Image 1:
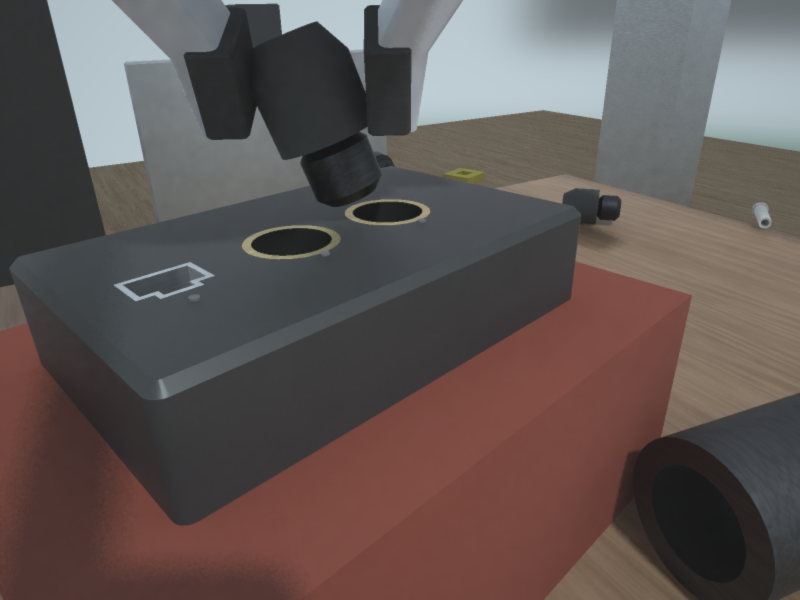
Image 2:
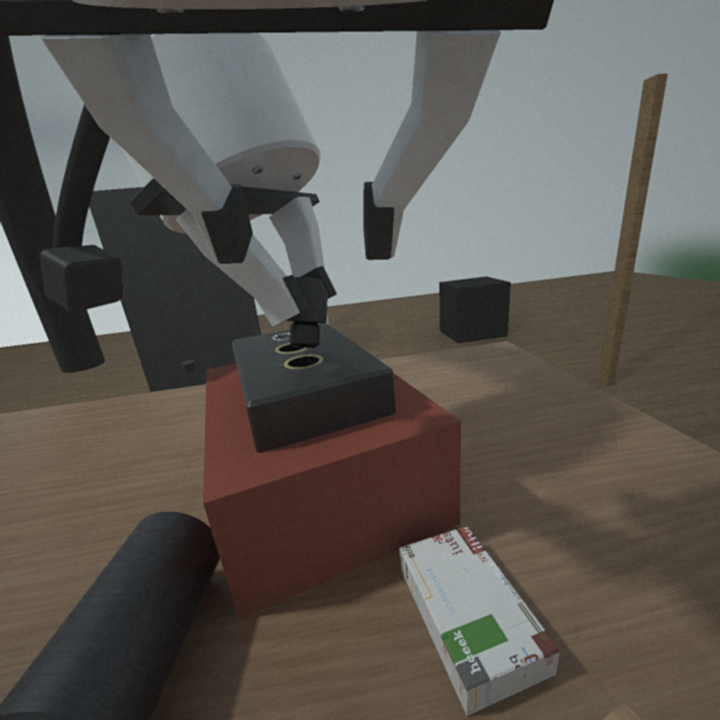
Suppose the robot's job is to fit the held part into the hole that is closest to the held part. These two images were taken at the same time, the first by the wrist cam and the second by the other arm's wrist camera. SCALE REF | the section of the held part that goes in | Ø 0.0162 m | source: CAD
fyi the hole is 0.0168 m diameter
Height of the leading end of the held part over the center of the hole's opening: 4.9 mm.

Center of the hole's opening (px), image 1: (387, 211)
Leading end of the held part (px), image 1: (353, 196)
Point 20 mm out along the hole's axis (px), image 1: (385, 125)
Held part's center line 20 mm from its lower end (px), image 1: (317, 112)
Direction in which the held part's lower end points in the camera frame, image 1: [0.36, 0.84, 0.40]
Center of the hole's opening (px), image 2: (303, 361)
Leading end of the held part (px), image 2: (304, 347)
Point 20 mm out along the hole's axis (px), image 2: (297, 324)
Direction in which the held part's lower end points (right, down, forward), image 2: [-0.05, 1.00, 0.04]
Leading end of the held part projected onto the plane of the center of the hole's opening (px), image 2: (305, 356)
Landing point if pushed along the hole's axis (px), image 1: (354, 216)
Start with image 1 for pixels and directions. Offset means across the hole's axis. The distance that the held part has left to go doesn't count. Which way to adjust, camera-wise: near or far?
Far.
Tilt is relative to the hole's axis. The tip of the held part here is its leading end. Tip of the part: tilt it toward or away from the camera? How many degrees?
Away, 2°
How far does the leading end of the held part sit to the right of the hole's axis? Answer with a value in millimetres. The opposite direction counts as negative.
-8
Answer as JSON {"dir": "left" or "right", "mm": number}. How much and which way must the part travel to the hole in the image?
{"dir": "right", "mm": 8}
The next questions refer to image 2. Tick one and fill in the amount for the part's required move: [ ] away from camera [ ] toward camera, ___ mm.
Toward camera, 8 mm
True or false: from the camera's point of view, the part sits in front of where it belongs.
False
